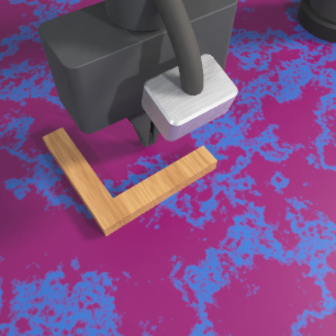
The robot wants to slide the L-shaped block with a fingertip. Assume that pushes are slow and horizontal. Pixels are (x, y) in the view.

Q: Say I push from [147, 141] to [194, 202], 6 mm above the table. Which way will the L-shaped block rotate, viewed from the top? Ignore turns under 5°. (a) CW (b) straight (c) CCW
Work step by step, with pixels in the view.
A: In the view, it goes mostly down.
The center of mass is at [121, 180].
The push's line passes right of the center of mass.
Pushing down, right of the center of mass, turns it clockwise.
Answer: a
